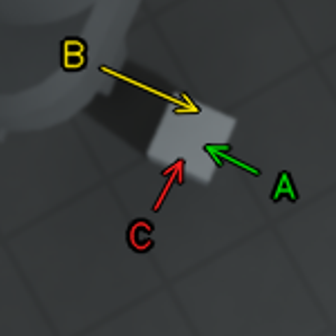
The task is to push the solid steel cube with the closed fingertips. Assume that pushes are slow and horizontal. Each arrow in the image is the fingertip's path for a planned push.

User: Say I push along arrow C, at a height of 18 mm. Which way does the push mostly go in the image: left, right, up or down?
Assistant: up

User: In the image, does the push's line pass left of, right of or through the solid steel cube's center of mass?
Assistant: Through it

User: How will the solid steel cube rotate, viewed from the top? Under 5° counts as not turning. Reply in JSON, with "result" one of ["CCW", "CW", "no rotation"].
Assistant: {"result": "no rotation"}
